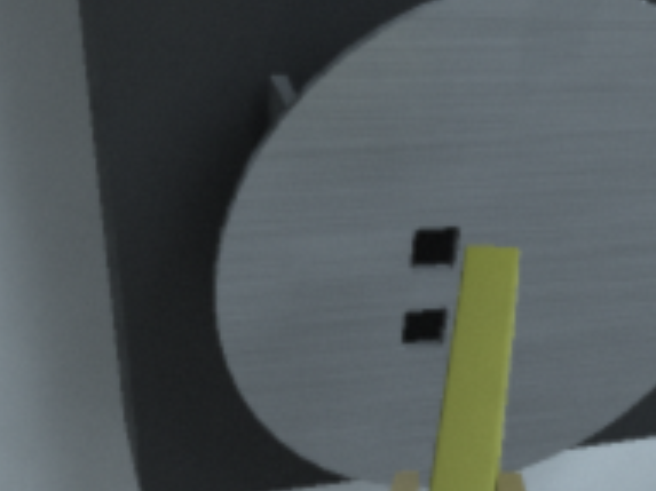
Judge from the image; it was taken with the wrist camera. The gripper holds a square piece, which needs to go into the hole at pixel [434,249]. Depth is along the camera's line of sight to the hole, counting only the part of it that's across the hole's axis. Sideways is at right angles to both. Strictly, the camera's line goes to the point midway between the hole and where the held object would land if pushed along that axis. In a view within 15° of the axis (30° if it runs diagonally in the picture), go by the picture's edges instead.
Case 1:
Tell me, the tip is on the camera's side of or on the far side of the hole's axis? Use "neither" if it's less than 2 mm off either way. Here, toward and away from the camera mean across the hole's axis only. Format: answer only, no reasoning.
camera's side
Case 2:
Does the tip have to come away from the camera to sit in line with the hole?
yes
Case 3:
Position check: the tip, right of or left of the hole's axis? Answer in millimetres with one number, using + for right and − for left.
7.8
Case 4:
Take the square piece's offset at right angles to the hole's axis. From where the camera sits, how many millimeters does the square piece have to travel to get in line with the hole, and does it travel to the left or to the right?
7.8 mm, to the left
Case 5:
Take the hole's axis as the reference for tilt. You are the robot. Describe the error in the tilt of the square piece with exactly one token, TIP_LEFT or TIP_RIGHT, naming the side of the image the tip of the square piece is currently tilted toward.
TIP_RIGHT
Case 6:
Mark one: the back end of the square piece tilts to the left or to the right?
left
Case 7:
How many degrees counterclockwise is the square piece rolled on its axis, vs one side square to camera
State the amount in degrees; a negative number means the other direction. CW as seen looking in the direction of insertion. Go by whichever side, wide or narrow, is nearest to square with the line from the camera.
4
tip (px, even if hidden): (491, 266)
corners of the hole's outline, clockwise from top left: (414, 229), (461, 226), (454, 269), (409, 273)
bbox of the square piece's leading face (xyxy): [467, 245, 516, 286]
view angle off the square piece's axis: 40°
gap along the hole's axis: 28.4 mm
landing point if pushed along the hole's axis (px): (442, 190)
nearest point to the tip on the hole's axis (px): (481, 326)
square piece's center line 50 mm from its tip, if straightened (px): (604, 437)
